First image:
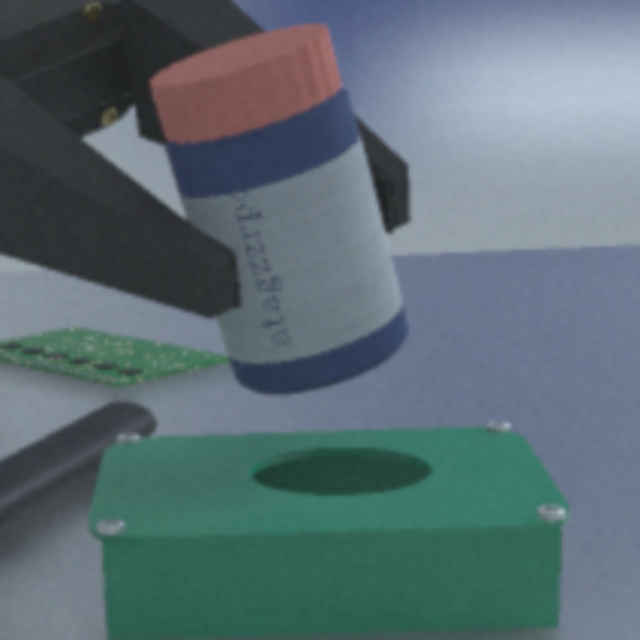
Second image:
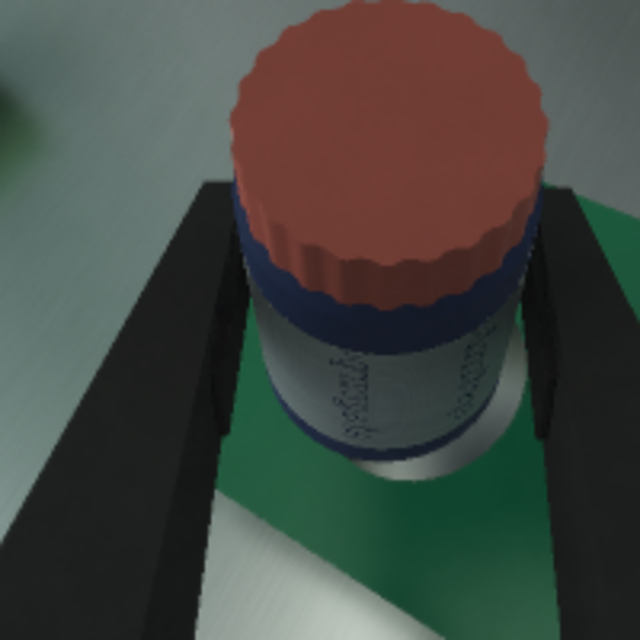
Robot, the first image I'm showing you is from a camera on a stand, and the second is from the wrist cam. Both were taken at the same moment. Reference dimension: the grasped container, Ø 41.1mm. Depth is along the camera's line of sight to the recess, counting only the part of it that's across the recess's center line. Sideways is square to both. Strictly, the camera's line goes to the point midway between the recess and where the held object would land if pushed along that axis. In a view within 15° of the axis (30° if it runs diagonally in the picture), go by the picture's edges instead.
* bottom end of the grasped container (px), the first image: (323, 360)
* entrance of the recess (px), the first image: (340, 470)
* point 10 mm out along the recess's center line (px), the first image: (339, 427)
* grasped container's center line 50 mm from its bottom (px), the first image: (263, 147)
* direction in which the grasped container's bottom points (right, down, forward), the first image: [0.29, 0.85, 0.43]
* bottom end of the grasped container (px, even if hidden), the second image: (384, 345)
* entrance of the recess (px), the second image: (418, 369)
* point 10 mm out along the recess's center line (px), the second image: (405, 348)
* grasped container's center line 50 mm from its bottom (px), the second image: (387, 201)
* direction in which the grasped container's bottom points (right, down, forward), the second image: [-0.03, 0.59, 0.80]
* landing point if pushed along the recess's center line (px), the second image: (419, 400)
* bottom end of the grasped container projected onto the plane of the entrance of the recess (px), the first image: (324, 465)
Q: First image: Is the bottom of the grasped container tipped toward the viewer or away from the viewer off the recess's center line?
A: away
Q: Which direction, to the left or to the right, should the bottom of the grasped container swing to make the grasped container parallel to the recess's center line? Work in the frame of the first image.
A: left
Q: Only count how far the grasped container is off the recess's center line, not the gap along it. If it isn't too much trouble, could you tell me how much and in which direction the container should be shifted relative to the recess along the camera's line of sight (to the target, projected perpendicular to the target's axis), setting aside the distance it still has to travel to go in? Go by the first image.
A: 4.8 mm toward the camera
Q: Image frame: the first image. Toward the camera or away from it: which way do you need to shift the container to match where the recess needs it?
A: Toward
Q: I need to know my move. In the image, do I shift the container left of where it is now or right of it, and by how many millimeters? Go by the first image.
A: Right of it, 3.6 mm
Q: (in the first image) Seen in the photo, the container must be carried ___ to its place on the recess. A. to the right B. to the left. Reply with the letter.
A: A
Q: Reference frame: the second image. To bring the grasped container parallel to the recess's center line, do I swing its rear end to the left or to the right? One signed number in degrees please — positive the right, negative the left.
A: -12
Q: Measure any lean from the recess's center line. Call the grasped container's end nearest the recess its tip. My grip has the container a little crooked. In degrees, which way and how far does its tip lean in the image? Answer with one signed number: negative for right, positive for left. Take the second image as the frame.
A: 12°
